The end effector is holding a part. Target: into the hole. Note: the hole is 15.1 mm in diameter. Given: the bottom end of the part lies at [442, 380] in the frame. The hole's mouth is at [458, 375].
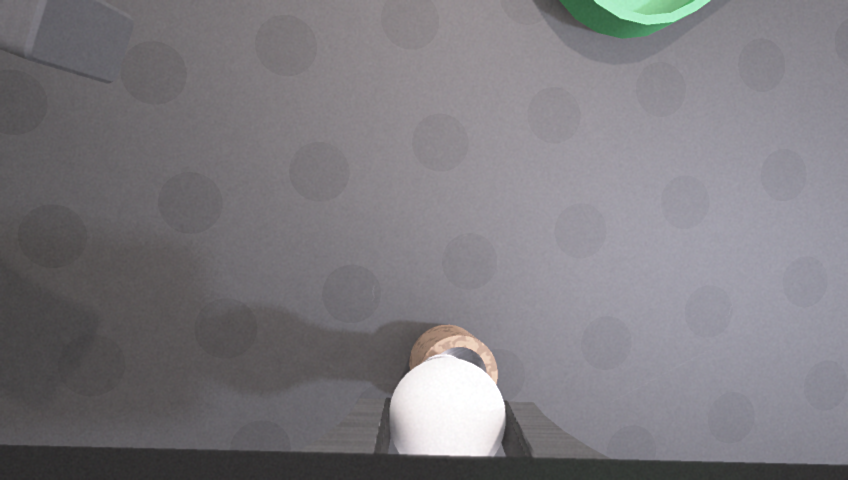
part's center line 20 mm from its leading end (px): [445, 403]
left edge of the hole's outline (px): [430, 376]
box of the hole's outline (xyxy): [430, 346, 486, 404]
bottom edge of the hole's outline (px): [458, 404]
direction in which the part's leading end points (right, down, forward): [0.00, -0.03, 1.00]
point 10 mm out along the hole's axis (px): [467, 386]
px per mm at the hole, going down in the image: 3.8
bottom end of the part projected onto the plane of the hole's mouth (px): [439, 375]
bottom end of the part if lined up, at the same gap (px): [462, 379]
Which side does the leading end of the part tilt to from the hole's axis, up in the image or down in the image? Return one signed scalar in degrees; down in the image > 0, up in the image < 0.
0.6
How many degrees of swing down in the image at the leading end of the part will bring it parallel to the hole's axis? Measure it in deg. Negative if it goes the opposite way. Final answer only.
-0.6
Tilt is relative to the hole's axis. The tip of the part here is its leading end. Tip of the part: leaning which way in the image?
Right
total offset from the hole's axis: 5.0 mm
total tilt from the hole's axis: 10.0°
